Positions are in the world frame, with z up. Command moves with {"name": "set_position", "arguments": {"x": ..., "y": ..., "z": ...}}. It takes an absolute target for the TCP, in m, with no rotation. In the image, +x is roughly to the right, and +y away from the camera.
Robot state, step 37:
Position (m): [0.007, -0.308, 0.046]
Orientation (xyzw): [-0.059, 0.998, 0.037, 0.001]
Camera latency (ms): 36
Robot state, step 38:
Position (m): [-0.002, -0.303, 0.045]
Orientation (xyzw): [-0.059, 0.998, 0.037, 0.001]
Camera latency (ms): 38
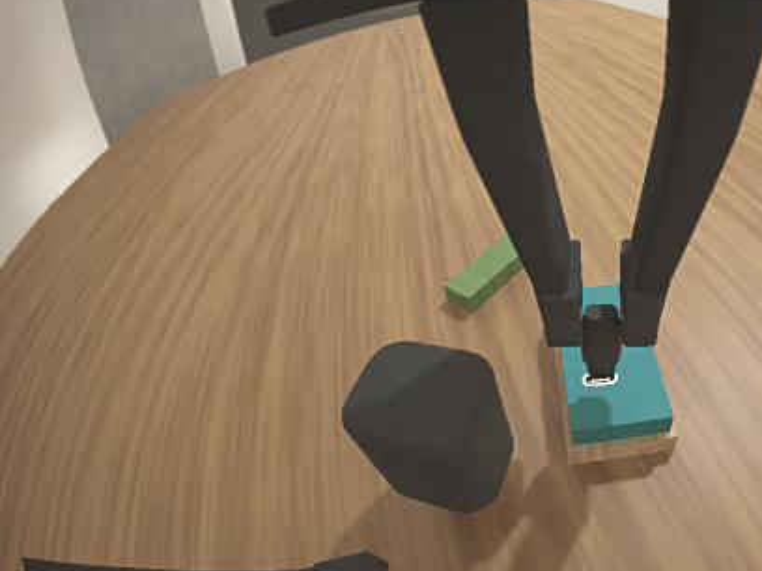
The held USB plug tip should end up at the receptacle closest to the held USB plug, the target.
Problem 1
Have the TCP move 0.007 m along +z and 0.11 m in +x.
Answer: {"name": "set_position", "arguments": {"x": 0.108, "y": -0.303, "z": 0.052}}
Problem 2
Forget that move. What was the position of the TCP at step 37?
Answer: [0.007, -0.308, 0.046]
